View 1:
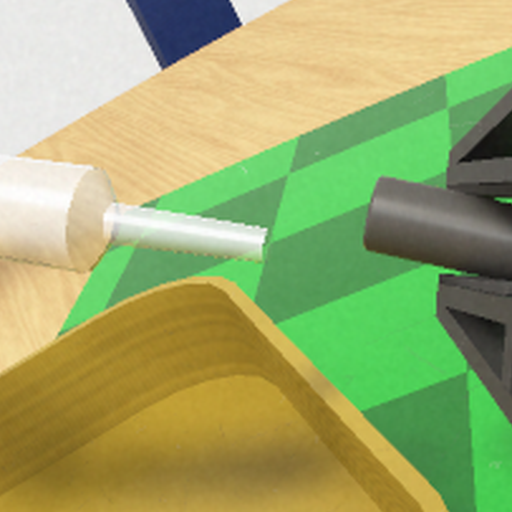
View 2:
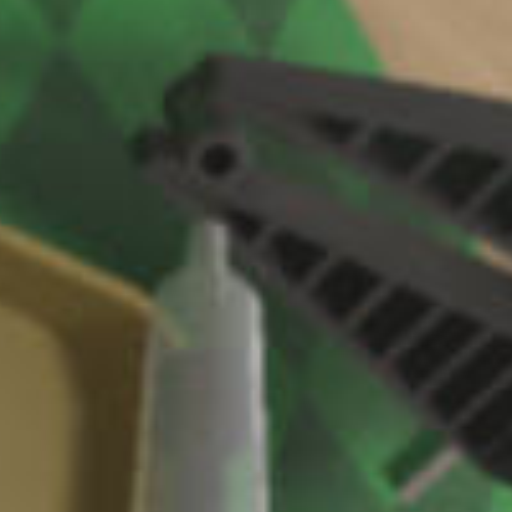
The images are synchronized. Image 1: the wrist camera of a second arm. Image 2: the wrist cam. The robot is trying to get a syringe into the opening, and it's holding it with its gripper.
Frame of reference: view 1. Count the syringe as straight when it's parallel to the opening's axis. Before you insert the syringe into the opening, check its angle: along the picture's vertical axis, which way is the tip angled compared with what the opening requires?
Up

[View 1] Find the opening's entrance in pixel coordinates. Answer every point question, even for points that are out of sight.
[372, 212]

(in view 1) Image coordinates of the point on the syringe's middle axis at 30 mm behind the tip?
[49, 214]

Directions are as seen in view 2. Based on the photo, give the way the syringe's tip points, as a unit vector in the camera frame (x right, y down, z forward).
[0.01, -0.64, 0.77]

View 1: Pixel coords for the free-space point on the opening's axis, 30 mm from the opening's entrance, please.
[138, 163]

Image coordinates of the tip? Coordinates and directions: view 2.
[207, 233]

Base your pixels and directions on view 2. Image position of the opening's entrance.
[218, 161]

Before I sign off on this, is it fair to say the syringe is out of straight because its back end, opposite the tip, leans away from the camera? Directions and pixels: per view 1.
Yes

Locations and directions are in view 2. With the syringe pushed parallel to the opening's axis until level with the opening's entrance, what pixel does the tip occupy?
[198, 200]

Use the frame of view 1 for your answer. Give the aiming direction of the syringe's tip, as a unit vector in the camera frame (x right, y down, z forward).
[0.97, 0.15, -0.21]

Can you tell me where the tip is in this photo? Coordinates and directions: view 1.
[267, 246]

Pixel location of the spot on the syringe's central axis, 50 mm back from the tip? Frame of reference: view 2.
[202, 424]

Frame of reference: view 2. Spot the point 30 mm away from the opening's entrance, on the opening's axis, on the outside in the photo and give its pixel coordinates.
[247, 252]

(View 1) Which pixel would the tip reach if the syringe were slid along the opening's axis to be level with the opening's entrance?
[358, 266]

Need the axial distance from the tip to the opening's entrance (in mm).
11.3 mm

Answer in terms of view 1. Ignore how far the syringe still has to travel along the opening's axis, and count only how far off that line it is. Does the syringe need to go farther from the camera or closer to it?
Farther from the camera, by 1.3 mm.

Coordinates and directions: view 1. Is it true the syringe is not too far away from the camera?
Yes
